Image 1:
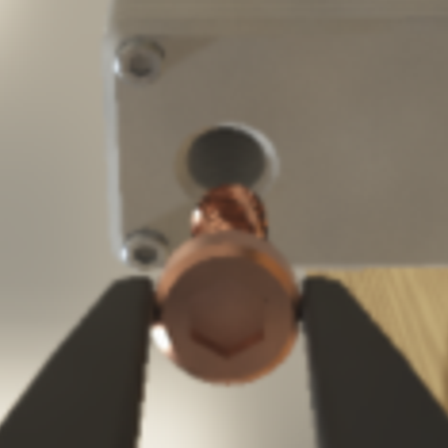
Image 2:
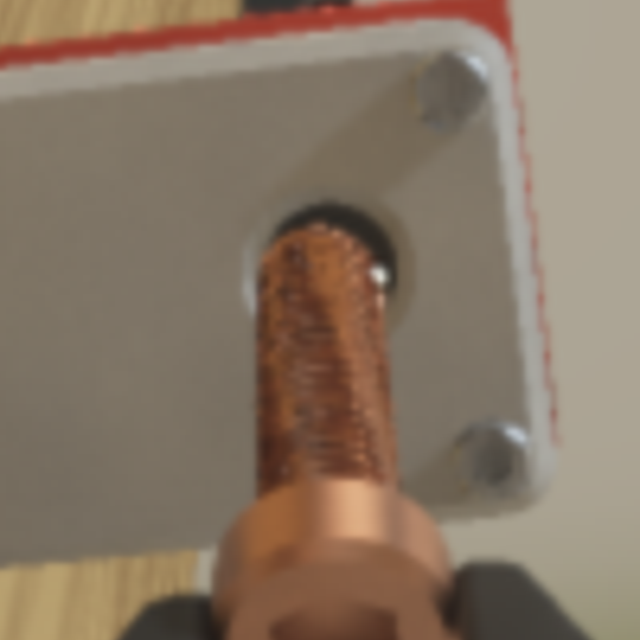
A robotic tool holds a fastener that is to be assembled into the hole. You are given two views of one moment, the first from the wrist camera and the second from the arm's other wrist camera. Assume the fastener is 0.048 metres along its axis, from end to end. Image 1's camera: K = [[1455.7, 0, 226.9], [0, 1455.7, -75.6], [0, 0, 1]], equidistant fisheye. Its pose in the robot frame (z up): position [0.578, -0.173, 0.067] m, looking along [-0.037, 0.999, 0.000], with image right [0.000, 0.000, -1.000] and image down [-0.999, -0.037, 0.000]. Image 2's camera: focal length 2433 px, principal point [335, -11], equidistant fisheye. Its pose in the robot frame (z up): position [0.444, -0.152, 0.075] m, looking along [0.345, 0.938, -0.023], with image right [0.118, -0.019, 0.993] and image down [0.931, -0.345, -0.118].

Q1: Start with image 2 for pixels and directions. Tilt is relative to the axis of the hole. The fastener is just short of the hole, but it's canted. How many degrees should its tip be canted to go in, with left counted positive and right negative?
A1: -3°
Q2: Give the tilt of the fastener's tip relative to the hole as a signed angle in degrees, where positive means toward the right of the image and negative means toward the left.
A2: -3°
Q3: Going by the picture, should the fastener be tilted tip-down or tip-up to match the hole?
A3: tip-down
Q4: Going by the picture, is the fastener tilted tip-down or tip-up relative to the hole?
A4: tip-up
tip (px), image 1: [230, 218]
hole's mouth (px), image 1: [226, 167]
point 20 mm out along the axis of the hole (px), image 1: [226, 248]
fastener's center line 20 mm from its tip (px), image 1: [229, 253]
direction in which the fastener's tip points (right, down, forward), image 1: [0.01, -0.02, 1.00]
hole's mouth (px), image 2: [329, 272]
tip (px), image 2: [317, 280]
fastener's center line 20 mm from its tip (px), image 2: [324, 412]
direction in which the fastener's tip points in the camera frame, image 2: [-0.03, -0.36, 0.93]
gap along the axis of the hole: 12.0 mm
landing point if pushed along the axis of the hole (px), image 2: [321, 263]
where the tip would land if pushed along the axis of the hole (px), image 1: [230, 171]
